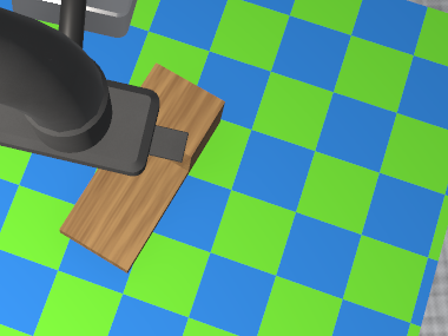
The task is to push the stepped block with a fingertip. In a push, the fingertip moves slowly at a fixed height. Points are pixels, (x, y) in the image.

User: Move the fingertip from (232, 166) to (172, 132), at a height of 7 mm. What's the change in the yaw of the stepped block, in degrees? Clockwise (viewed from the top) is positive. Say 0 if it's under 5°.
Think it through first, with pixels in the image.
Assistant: In the image, it goes mostly left.
The center of mass is at (158, 142). Projected to the push's height, it's at (158, 147).
The push's line passes above the center of mass.
Pushing left, above the center of mass, turns it counterclockwise.
Answer: -19
